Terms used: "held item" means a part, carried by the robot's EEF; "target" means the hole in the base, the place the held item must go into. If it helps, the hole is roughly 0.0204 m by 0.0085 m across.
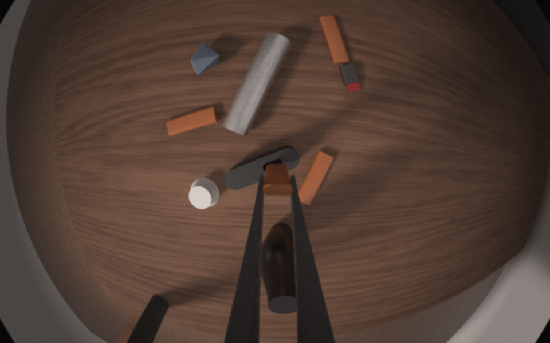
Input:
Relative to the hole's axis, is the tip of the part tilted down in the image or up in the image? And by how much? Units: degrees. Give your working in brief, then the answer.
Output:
Tip at (276, 167)
50 mm back along its center line: (277, 183)
If it were straight, that would be at (277, 183)
The difference has a component of 0.0 px up in the image
At about 1.35 px/mm, that's 0.0 / 1.35 = 0.0 mm
Its tail end leans asin(0.0 / 50) = 0° that way
So: 0°

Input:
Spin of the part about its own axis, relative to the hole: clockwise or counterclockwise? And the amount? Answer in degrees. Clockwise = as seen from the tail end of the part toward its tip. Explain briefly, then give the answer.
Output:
Across its tip, its midline runs from (266, 167) to (286, 167)
Matched to the hole, that would run from (267, 171) to (286, 164)
So it's rolled about 22° clockwise
So: Clockwise, 22°
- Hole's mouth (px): (272, 165)
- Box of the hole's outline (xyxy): [262, 158, 282, 171]
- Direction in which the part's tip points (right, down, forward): [0.00, -0.24, 0.97]
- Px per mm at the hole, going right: 1.0

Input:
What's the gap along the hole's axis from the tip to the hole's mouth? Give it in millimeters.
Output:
Hard to tell from nearly end-on: roughly 0 to 20 mm. A side view would help.
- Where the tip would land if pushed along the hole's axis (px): (276, 166)
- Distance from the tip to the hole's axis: 4.3 mm
